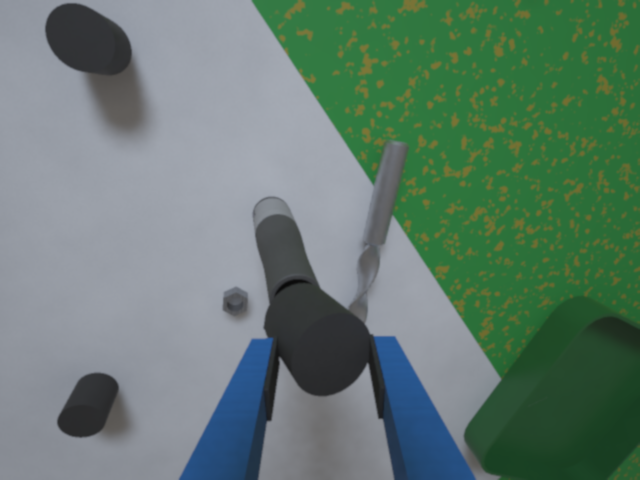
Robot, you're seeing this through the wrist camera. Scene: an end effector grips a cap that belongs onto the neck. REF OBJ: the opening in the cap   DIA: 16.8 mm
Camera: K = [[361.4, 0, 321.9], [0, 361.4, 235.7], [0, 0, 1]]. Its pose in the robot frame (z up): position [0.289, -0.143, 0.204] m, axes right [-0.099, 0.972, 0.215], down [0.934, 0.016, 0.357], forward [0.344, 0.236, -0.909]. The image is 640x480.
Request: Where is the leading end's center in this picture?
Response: [299, 317]

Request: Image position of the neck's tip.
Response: [295, 298]

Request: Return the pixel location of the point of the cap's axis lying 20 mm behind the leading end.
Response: [328, 349]

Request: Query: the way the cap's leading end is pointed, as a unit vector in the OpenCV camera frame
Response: [-0.42, -0.19, 0.89]

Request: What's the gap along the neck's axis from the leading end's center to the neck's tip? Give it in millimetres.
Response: 5 mm

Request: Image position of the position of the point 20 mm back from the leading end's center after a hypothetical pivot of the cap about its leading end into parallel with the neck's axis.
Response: [311, 363]

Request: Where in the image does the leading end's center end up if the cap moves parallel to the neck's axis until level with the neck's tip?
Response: [296, 308]

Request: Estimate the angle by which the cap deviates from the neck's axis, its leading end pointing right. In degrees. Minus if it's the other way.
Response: -14

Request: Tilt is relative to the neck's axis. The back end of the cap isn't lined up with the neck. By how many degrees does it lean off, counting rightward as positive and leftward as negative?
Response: +14°

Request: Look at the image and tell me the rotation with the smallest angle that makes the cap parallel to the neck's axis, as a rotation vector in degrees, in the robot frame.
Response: [11, 10, 0]

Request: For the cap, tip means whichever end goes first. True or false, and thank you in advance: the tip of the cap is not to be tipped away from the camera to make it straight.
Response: True

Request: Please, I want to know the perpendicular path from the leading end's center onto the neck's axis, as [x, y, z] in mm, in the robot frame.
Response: [-3.5, -0.4, 0.0]

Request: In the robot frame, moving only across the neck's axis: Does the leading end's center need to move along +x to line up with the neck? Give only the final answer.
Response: no

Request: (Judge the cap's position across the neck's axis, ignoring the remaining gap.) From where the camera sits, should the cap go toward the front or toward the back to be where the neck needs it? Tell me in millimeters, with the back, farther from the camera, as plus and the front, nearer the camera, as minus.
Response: -3 mm
